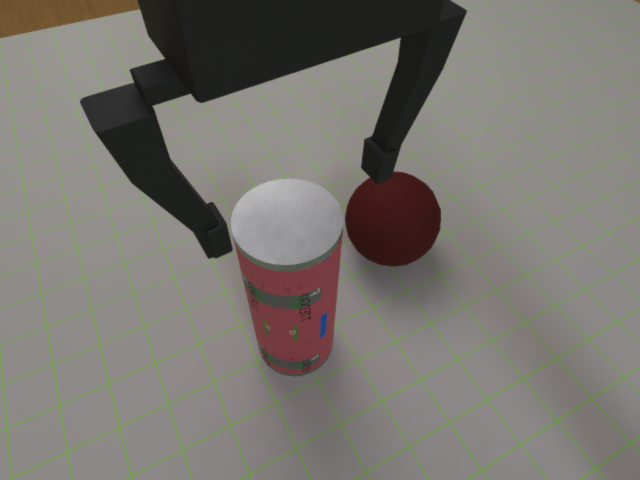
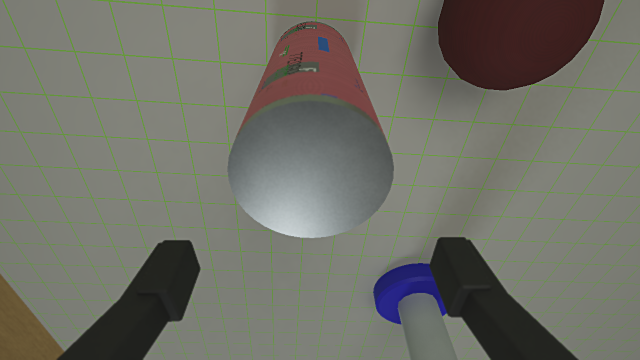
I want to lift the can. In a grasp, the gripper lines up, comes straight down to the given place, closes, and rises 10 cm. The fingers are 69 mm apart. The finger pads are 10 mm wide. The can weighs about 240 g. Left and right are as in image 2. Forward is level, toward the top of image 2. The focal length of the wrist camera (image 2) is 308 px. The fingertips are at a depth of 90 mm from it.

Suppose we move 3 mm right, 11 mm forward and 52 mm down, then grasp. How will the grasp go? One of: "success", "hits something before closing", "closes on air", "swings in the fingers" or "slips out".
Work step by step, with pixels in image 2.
Open fingertips: (238, 136) and (406, 135)
Their height above the table: 102 mm
Way in: clear.
The fingers overlap it by 32 mm from their tips.
Width at the pads: 53 mm
Once gripped, the pads press on it head-on.
Weight: about 240 g
Center of mass: (311, 101), 2 mm horizontally from the middle of where it's gripped
The pads can hold that.
Answer: success

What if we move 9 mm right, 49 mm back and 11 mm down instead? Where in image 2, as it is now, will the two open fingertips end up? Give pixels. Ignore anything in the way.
(254, 315) and (421, 312)

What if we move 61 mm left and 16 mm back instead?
(16, 291) and (234, 288)

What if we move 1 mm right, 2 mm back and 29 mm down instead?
(225, 197) and (410, 195)

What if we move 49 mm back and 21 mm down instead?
(237, 292) and (393, 290)
